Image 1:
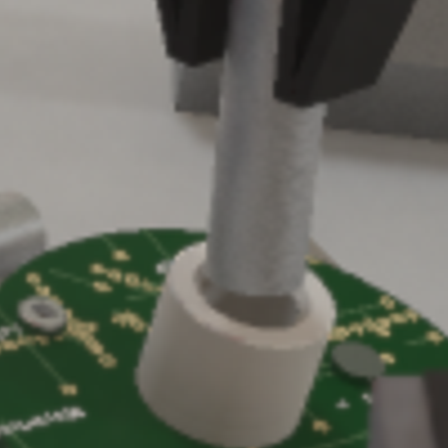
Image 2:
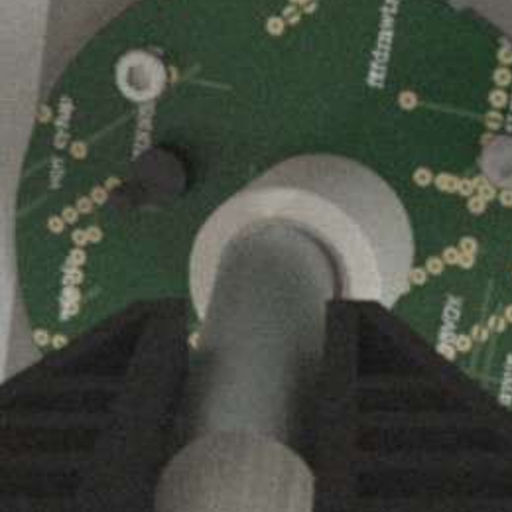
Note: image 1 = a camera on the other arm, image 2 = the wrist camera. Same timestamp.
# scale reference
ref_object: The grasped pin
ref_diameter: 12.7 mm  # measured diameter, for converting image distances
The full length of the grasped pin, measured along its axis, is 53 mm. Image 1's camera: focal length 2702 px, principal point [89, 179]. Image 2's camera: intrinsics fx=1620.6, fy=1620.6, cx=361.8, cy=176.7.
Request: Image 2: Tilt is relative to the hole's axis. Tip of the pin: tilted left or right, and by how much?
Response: Left by 14.2°
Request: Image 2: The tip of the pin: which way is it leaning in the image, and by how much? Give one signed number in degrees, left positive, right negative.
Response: 14.2°
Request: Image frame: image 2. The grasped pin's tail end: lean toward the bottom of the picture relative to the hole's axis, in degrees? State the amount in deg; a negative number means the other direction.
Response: 1.0
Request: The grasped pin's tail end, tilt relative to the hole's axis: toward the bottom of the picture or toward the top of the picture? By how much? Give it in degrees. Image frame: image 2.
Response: Down, 1.0°
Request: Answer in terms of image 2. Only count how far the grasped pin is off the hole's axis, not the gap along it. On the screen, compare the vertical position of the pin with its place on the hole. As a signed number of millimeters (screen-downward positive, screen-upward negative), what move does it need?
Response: +0.9 mm
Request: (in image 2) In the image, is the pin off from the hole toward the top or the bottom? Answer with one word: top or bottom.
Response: top
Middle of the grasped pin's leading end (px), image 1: [254, 274]
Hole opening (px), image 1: [252, 291]
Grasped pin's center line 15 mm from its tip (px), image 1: [266, 163]
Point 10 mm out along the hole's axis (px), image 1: [274, 227]
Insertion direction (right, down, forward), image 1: [-0.23, 0.81, 0.54]
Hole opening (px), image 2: [282, 284]
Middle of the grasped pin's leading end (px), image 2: [274, 284]
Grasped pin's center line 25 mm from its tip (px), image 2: [260, 371]
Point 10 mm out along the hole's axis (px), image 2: [254, 312]
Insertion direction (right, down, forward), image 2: [0.25, -0.23, 0.94]
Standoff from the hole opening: 3.1 mm
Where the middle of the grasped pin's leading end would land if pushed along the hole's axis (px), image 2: [282, 276]
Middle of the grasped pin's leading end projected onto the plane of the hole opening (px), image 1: [248, 293]
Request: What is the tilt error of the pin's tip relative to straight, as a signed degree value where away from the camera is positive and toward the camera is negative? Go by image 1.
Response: -8.5°
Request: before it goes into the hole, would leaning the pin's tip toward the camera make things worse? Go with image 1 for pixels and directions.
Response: yes
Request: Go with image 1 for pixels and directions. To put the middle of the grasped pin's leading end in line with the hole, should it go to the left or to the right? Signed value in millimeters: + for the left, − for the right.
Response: -0.5
